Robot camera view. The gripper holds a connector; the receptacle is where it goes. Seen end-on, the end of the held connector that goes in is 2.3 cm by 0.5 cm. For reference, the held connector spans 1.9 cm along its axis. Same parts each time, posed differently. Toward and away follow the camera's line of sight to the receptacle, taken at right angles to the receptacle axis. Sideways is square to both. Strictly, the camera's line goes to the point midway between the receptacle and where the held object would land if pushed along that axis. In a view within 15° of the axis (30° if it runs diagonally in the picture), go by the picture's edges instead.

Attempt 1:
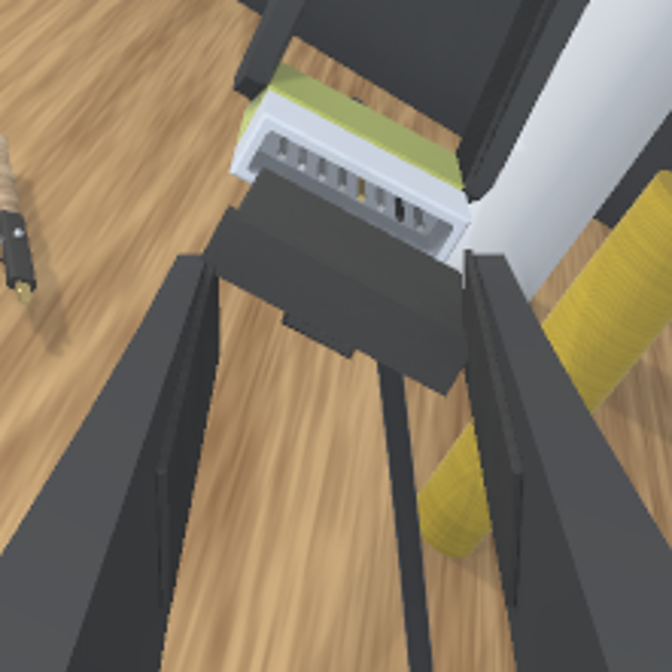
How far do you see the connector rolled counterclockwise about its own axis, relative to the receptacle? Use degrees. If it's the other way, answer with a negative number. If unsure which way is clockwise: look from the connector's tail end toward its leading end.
1

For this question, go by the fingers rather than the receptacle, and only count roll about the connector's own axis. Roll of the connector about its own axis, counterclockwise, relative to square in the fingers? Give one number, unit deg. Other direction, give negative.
-28
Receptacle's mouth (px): x=351, y=198
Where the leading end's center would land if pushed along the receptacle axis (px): x=351, y=198

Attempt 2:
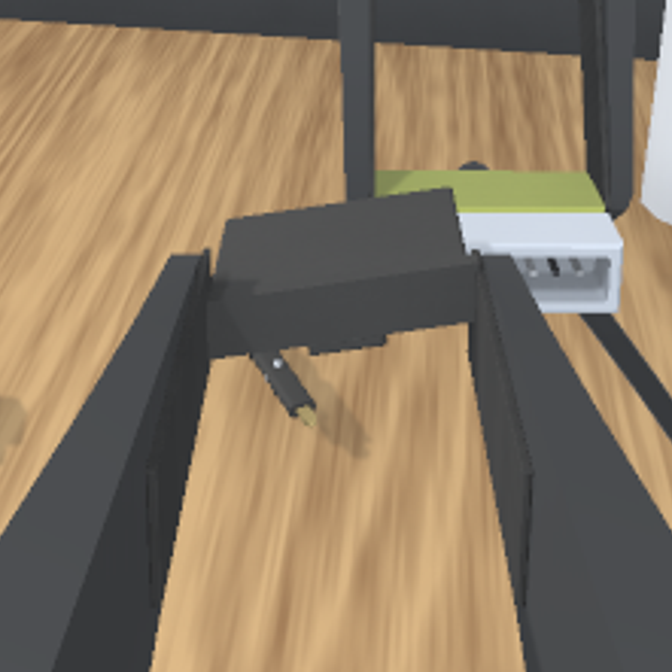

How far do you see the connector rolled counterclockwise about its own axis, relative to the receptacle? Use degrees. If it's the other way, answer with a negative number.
9

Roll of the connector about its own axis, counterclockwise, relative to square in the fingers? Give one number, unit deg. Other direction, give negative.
9
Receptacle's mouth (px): x=499, y=279
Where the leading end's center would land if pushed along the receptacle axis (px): x=342, y=209

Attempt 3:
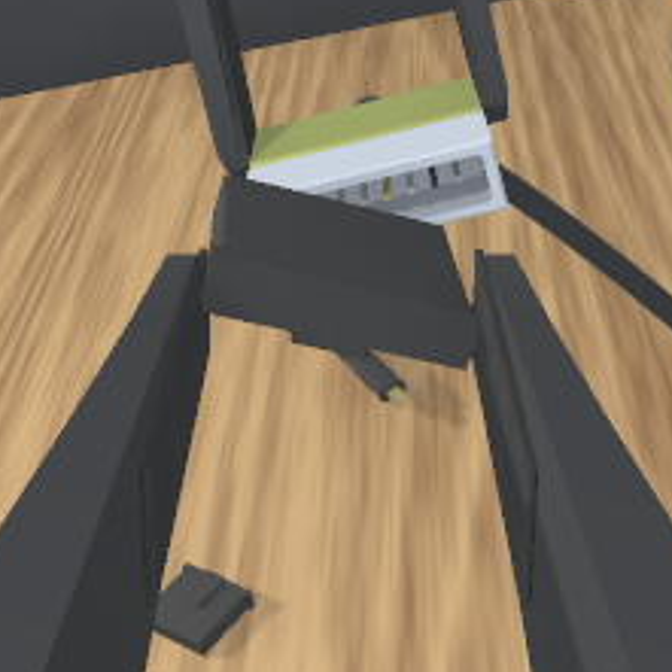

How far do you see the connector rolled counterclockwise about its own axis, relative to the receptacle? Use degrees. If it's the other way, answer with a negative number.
-31

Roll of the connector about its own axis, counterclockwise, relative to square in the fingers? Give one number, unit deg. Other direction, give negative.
-16
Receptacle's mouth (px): x=376, y=204
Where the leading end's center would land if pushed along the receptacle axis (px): x=329, y=213

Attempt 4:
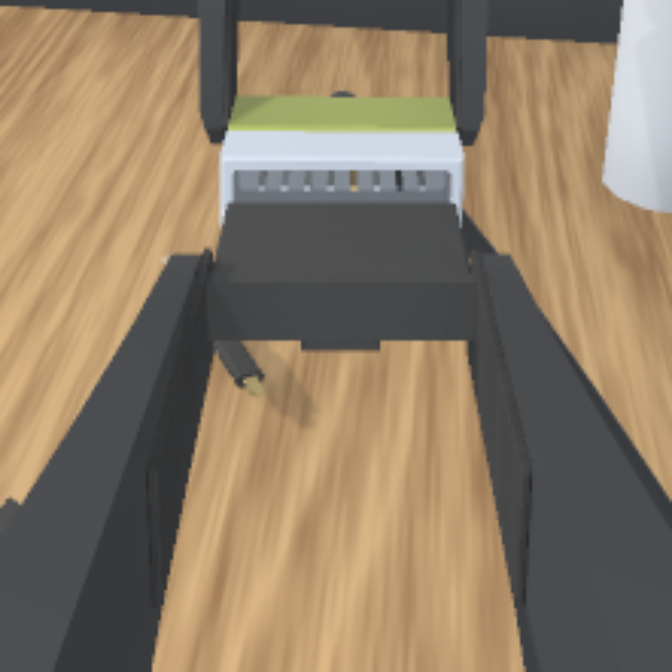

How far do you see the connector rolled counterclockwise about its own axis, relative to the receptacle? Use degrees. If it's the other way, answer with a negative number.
0

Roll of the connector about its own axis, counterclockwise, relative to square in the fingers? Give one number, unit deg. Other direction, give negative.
0
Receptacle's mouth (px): x=342, y=193
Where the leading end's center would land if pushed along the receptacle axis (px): x=342, y=193

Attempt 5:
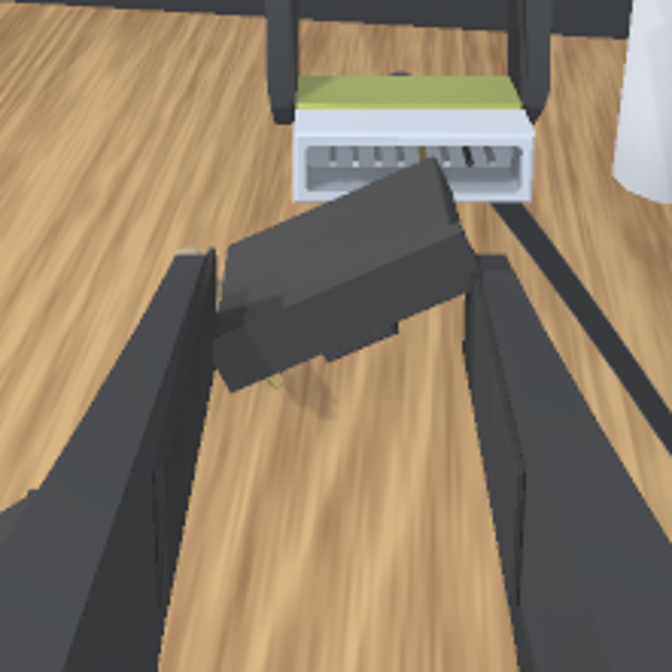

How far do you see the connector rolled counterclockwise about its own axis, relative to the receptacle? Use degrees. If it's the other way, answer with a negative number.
25

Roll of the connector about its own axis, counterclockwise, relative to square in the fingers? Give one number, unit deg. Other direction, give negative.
25
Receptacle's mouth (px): x=413, y=169
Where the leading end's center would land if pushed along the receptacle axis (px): x=339, y=184

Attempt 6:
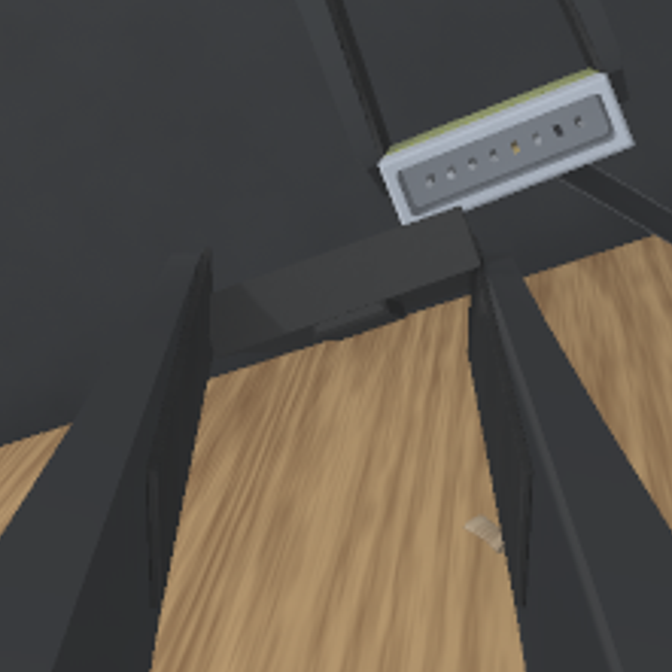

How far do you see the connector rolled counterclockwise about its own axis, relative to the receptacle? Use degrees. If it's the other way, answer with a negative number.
-2

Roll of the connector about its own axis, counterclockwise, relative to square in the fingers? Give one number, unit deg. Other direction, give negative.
18
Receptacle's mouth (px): x=505, y=155
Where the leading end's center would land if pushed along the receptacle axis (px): x=382, y=279

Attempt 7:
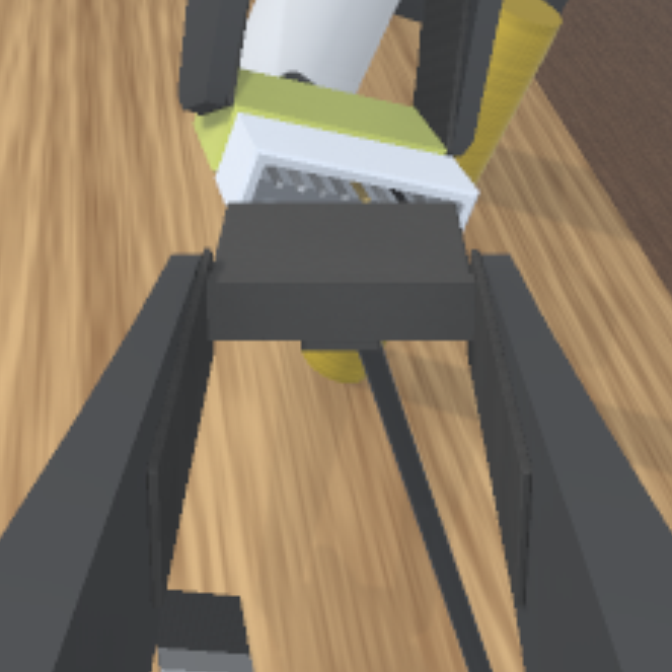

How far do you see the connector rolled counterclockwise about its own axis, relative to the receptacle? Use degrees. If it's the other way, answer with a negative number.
19

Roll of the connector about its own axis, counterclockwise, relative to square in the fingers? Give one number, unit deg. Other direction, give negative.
0
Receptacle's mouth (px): x=360, y=206
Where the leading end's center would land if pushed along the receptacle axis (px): x=330, y=204

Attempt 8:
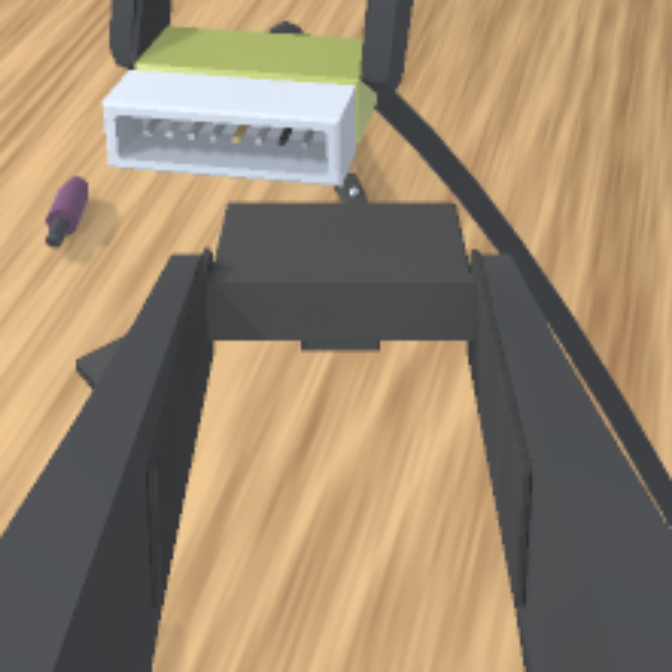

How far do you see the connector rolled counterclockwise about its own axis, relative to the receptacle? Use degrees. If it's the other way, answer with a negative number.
-1

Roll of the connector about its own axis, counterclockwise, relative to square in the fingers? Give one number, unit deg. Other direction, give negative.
0
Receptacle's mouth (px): x=220, y=145
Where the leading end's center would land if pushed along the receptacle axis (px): x=356, y=188
